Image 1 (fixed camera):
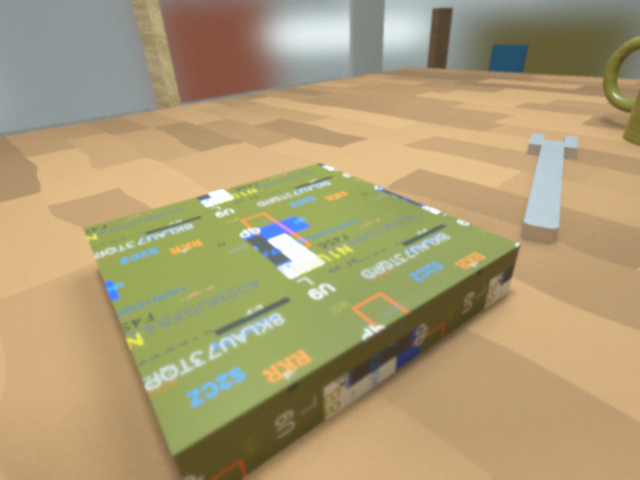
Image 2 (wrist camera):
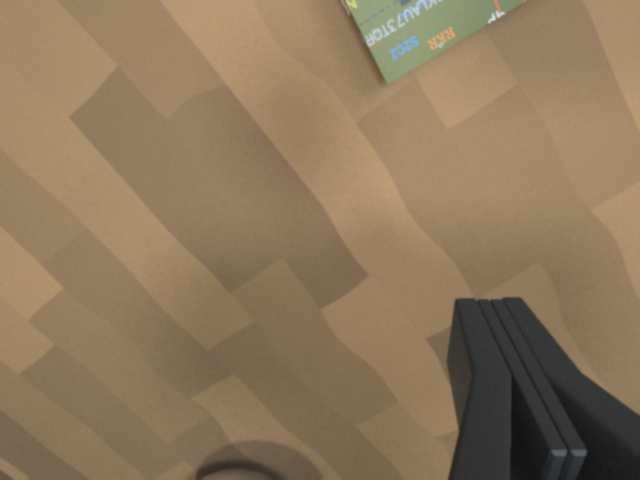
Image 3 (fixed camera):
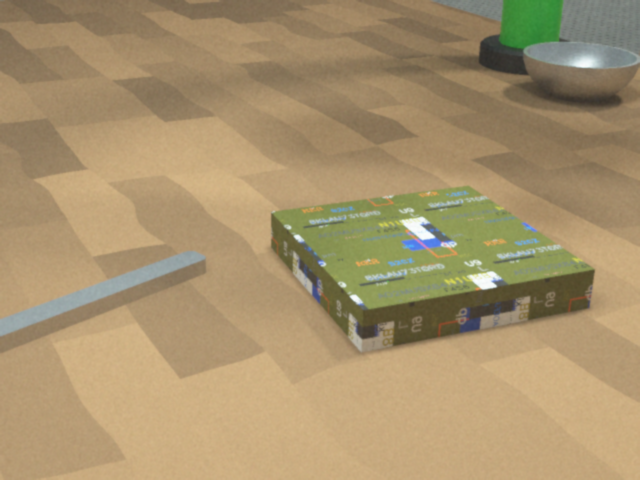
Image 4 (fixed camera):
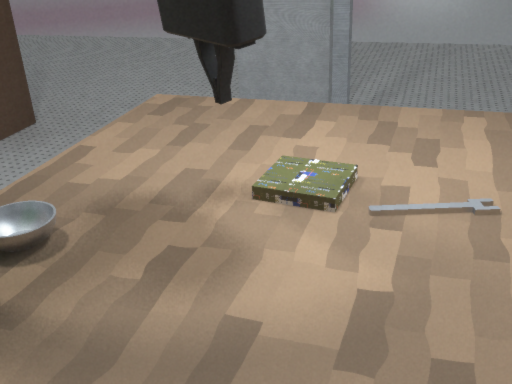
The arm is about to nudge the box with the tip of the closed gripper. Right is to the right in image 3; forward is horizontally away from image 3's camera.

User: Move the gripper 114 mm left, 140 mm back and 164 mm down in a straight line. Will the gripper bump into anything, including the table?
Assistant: Yes.
